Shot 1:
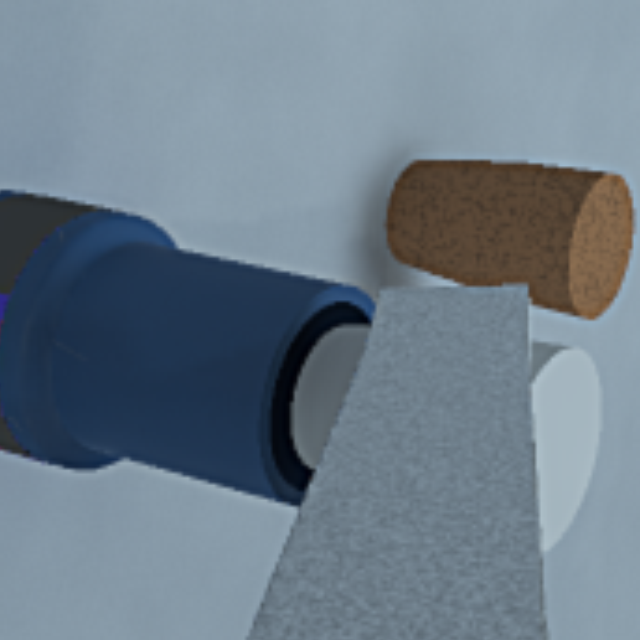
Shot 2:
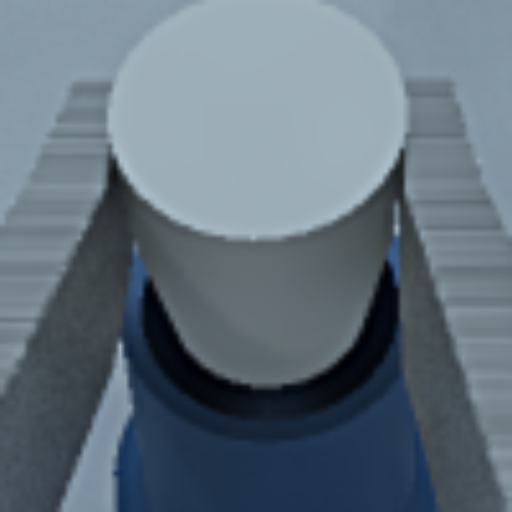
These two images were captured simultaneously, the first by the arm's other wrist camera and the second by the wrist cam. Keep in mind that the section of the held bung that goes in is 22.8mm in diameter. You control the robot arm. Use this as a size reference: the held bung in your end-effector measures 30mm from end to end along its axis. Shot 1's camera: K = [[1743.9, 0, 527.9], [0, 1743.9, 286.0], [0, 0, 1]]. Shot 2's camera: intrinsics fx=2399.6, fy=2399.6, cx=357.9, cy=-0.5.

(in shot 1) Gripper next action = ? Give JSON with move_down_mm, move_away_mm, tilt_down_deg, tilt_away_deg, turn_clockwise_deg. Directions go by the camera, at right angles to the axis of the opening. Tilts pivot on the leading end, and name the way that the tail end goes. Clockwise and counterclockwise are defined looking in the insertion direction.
{"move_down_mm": 0.1, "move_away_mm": 0.0, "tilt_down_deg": 0, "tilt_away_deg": 0, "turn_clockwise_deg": 0}
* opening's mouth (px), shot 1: x=327, y=396
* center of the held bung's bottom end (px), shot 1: x=334, y=397
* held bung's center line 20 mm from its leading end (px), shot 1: x=477, y=432
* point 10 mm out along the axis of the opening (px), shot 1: x=397, y=413
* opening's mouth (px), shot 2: x=270, y=304
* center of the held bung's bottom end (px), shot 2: x=269, y=298
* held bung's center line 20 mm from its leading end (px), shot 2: x=261, y=179
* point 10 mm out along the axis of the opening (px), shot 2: x=267, y=247
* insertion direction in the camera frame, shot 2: [0.00, 0.60, 0.80]
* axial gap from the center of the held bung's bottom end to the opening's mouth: 1.0 mm
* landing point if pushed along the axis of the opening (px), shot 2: x=269, y=304
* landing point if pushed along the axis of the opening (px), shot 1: x=327, y=395
